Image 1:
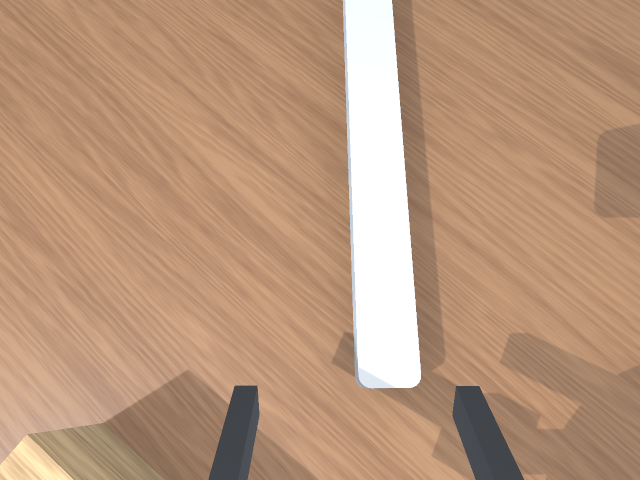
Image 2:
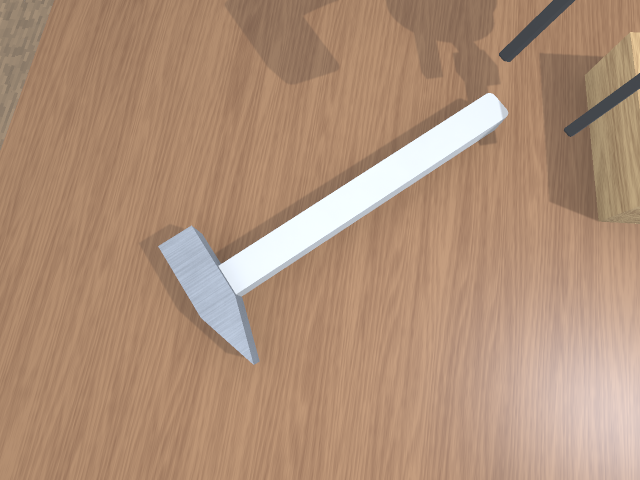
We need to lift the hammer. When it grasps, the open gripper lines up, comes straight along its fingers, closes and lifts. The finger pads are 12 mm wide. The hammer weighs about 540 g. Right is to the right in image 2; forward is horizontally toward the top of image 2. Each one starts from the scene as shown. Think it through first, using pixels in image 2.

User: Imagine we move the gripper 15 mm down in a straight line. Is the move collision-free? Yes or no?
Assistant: Path of the gripper's tip: (534, 95) to (523, 106)
Height above the table: 47 mm to 32 mm
Nothing is in the way.
Answer: Yes

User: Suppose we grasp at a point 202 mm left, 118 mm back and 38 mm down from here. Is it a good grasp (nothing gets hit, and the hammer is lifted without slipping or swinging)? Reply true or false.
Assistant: Open fingertips: (231, 232) and (275, 303)
Their height above the table: 8 mm
Way in: clear.
The fingers overlap it by 20 mm from their tips.
Width at the pads: 24 mm
Once gripped, the pads press on it head-on.
Weight: about 540 g
Center of mass: (233, 273)
The pads can hold that.
Answer: true

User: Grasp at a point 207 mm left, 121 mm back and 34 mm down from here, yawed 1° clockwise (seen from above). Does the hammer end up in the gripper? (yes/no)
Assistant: Open fingertips: (223, 235) and (266, 307)
Their height above the table: 13 mm
Way in: clear.
The fingers overlap it by 15 mm from their tips.
Width at the pads: 24 mm
Once gripped, the pads press on it head-on.
Weight: about 540 g
Center of mass: (233, 273)
The pads can hold that.
Answer: yes
